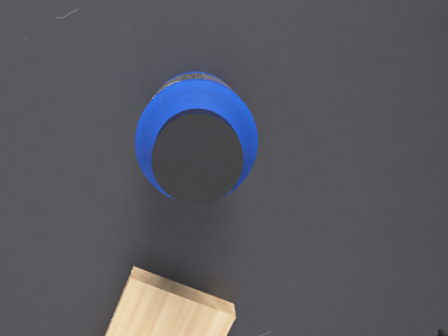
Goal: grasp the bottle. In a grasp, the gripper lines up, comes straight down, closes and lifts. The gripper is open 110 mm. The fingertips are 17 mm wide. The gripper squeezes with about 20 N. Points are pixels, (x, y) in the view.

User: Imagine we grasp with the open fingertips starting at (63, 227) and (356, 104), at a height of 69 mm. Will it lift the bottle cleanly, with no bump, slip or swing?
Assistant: Yes.
